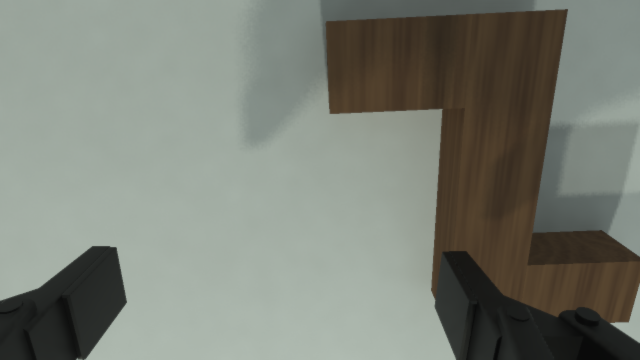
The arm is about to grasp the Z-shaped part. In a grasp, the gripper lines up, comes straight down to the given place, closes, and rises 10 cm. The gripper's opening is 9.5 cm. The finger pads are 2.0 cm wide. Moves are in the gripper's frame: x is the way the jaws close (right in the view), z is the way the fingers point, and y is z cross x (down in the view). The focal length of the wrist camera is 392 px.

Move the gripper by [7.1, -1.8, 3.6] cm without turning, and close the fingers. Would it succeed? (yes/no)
yes

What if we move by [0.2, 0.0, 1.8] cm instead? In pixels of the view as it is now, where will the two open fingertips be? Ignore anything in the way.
[153, 244] and [429, 248]
